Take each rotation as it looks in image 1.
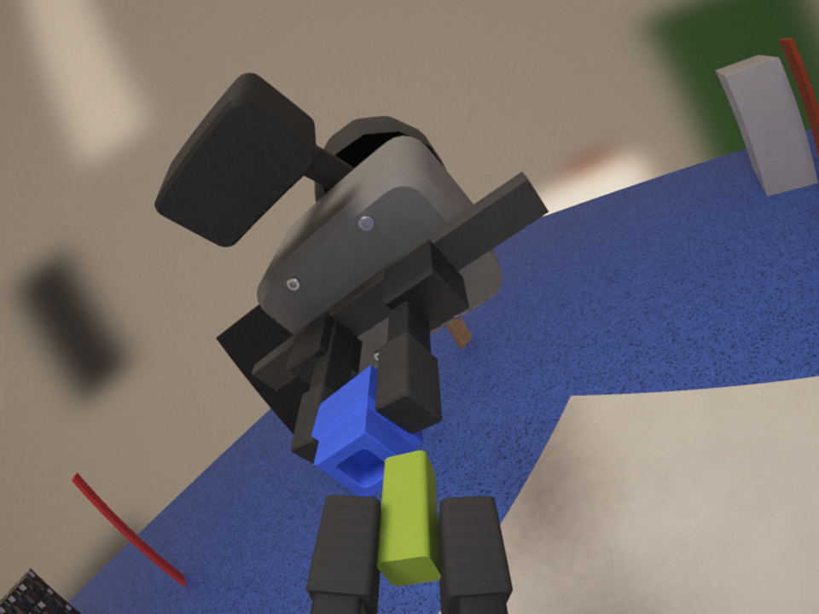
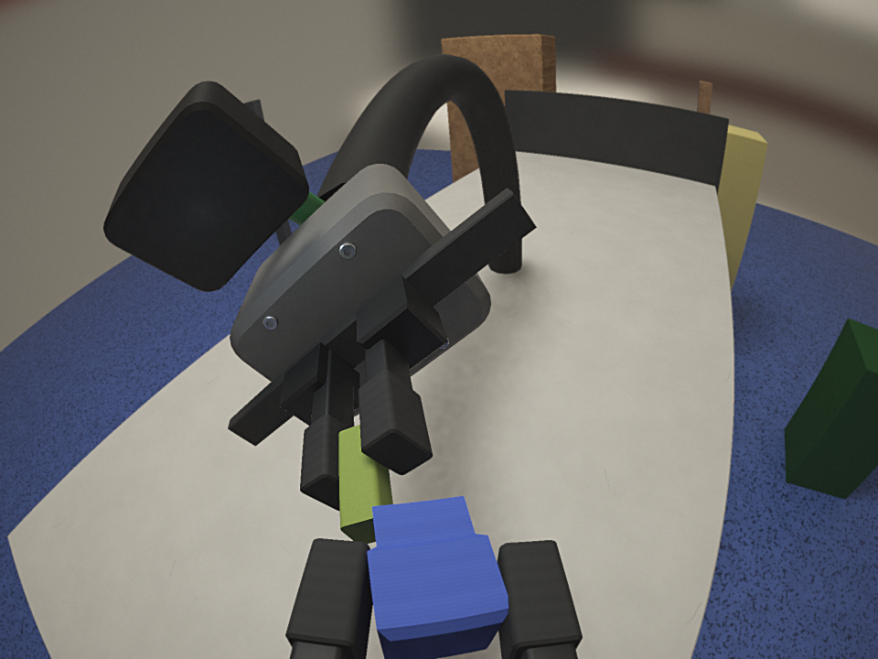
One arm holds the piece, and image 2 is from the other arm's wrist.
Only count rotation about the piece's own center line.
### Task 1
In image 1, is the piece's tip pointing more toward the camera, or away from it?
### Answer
away

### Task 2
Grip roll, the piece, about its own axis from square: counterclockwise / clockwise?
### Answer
counterclockwise
